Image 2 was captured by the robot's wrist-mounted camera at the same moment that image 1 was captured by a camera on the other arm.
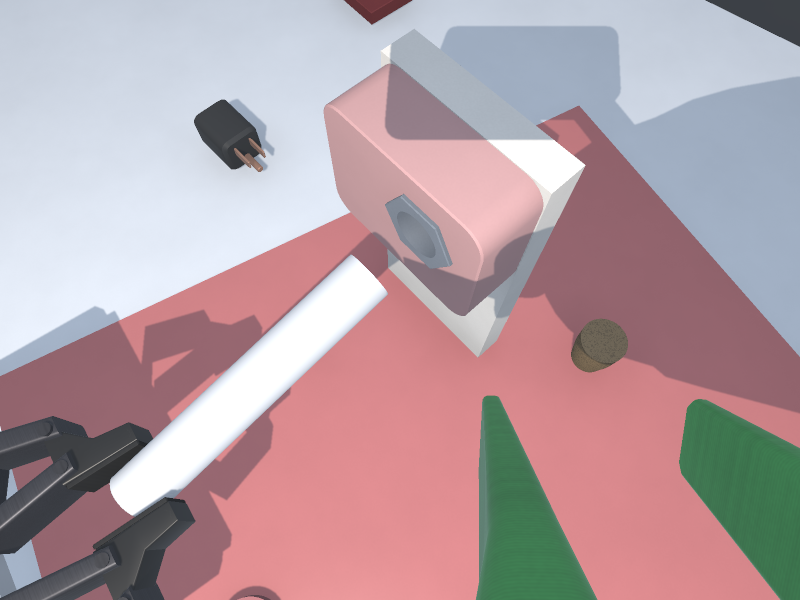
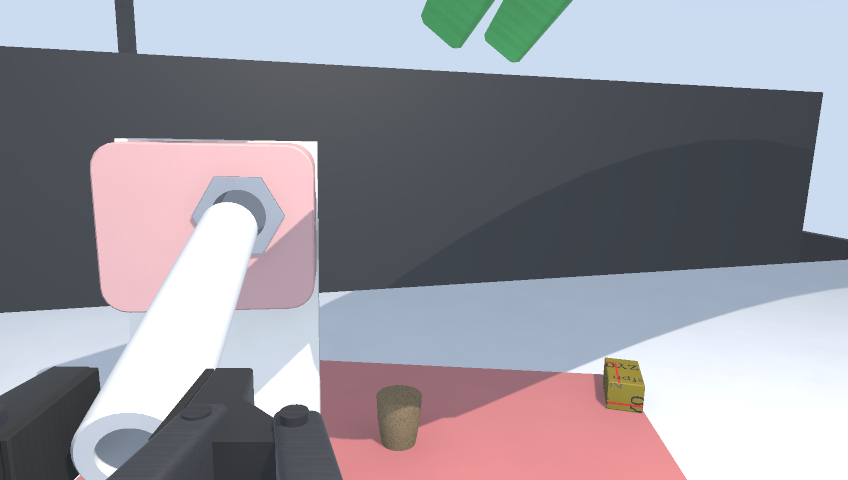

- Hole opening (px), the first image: [416, 235]
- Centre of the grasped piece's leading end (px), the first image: [369, 274]
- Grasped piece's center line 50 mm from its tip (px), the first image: [267, 370]
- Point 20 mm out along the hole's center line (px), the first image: [375, 267]
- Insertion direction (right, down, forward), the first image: [0.74, -0.62, 0.27]
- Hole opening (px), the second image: [238, 216]
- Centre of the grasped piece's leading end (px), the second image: [228, 228]
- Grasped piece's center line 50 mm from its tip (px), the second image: [201, 292]
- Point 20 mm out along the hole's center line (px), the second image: [229, 224]
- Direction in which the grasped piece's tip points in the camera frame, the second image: [-0.16, -0.37, 0.91]
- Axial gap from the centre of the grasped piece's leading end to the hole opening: 24 mm
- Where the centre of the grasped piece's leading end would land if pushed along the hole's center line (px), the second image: [239, 218]
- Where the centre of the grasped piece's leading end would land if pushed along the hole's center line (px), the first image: [416, 236]

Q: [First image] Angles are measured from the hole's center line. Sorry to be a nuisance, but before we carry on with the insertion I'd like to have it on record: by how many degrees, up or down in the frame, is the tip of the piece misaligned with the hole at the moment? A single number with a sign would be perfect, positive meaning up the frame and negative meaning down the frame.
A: +5°

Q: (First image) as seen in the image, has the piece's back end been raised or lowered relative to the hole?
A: it's been lowered.

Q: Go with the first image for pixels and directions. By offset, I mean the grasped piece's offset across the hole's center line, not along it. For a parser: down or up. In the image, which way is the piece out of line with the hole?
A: down

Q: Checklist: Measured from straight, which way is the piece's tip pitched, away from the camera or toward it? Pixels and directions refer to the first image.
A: The tip is pitched 10° toward the camera.

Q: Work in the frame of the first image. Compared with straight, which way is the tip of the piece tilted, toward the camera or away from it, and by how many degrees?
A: Toward the camera, 10°

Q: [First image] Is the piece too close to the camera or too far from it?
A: Too far

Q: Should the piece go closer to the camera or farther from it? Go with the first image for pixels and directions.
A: Closer
